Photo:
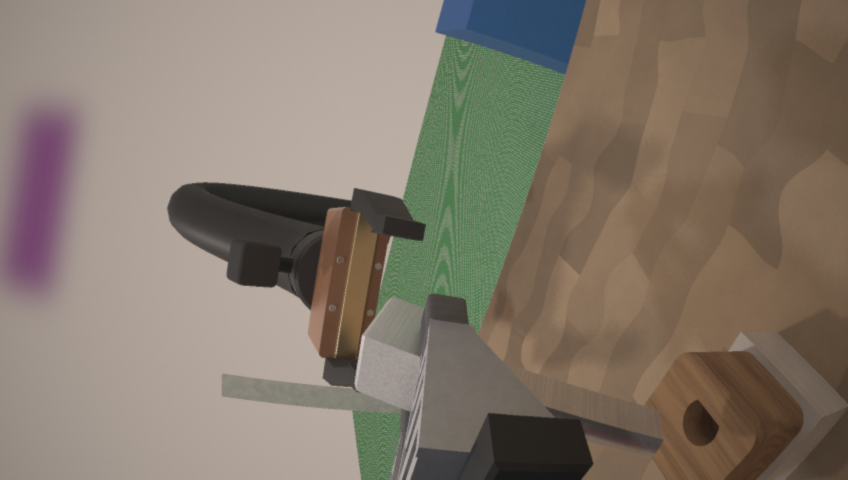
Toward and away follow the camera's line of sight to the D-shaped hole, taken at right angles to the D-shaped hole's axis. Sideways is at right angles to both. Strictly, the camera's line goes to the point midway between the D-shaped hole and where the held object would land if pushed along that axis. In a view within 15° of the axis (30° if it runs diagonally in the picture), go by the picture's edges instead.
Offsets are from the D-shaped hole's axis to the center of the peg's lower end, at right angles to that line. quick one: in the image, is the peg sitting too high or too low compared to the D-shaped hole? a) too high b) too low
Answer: b

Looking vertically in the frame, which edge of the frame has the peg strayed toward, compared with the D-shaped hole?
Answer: The bottom edge

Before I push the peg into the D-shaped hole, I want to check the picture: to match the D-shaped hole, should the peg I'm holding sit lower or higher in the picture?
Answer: higher

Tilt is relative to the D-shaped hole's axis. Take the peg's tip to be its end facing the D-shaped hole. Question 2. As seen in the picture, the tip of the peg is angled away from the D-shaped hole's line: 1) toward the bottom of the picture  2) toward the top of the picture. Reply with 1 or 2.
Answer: 1

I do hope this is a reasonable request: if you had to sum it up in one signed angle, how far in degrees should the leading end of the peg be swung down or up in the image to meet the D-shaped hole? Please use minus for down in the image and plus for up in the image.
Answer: +21°

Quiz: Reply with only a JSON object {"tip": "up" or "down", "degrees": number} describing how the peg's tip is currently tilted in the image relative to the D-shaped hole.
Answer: {"tip": "down", "degrees": 21}

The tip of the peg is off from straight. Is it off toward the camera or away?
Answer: toward

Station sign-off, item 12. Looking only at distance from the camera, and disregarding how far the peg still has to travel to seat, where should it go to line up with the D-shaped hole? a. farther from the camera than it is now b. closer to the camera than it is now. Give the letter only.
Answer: b

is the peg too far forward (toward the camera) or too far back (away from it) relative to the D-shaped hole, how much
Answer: too far back, 1 mm

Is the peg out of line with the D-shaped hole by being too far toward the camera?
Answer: No
